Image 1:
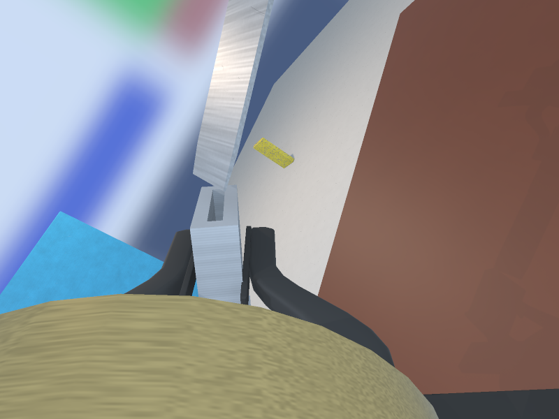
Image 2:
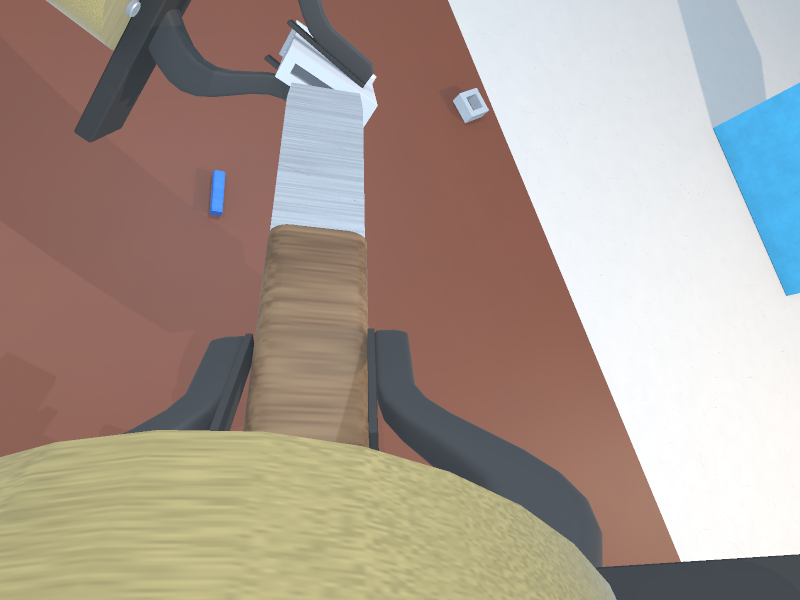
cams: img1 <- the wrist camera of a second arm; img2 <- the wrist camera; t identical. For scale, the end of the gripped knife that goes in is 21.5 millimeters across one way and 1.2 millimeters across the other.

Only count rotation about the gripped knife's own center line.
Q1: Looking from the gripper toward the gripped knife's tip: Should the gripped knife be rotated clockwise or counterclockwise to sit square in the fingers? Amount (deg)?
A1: counterclockwise, 11.5°
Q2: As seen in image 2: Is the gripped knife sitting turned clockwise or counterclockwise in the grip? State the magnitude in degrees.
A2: clockwise, 11.5°
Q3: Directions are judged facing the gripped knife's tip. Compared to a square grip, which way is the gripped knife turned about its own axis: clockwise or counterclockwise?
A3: counterclockwise
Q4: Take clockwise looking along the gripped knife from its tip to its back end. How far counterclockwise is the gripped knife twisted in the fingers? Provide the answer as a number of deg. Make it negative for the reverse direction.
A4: 11.5
